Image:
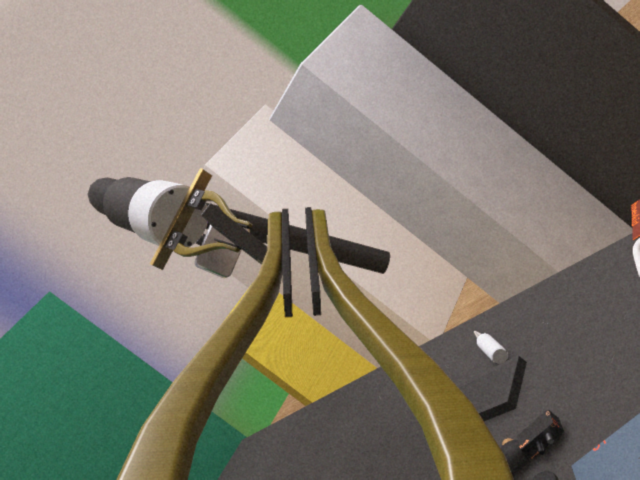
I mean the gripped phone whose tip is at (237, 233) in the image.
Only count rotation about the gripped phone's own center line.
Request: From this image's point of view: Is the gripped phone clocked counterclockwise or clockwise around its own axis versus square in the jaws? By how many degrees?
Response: 12° clockwise
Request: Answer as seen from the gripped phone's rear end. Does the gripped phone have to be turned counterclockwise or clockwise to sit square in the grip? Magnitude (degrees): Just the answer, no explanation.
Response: 12° clockwise
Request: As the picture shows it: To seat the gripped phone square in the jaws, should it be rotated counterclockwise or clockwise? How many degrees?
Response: 12° counterclockwise
